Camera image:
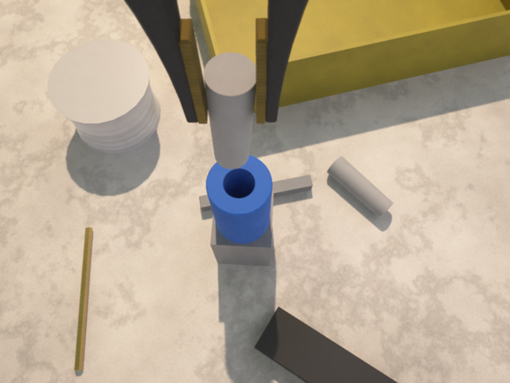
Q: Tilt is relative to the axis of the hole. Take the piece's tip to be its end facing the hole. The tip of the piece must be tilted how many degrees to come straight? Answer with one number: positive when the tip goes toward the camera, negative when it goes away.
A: -2°
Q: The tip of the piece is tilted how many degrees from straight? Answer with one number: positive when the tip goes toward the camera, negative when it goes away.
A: +2°
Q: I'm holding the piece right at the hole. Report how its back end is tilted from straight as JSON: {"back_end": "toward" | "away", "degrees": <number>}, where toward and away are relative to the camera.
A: {"back_end": "away", "degrees": 2}
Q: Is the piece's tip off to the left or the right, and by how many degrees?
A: The left, 3°
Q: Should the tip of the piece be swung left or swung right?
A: It should be swung right.
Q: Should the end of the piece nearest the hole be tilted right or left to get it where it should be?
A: right
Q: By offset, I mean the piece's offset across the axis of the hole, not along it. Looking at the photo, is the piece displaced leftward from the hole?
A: Yes
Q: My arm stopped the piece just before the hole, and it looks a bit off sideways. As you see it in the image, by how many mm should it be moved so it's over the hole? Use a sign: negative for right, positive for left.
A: -1 mm
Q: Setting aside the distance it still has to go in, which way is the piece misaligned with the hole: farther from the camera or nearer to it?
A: Nearer
